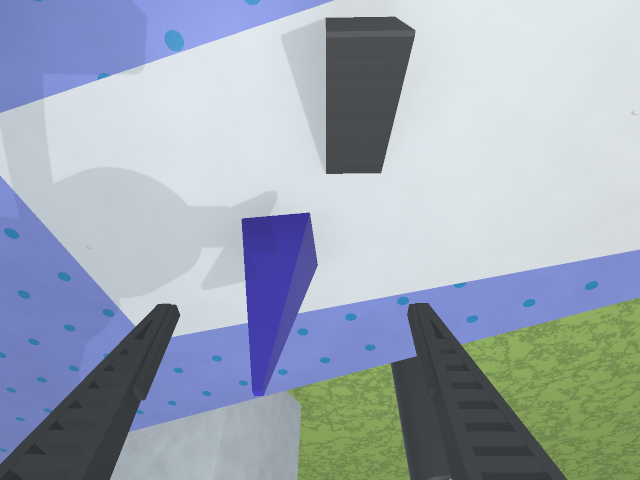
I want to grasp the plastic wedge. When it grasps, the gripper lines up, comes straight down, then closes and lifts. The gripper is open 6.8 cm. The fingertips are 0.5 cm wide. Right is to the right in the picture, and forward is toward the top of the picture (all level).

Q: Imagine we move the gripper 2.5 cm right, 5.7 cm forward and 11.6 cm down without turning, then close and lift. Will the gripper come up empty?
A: No.
